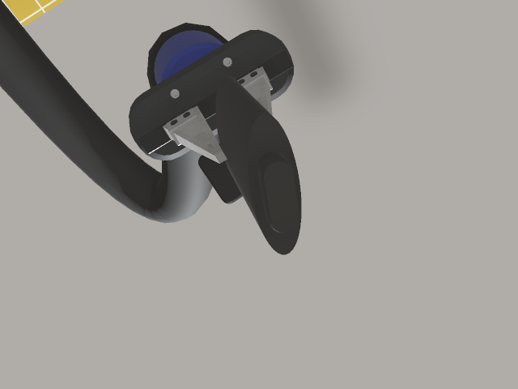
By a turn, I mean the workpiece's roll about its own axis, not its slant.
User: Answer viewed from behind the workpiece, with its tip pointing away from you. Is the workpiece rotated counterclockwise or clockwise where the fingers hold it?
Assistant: counterclockwise
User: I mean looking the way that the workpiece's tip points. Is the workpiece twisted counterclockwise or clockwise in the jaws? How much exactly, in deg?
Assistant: 19° counterclockwise
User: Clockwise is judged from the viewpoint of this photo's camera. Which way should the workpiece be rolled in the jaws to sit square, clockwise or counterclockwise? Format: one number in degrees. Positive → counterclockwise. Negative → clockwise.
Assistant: 19
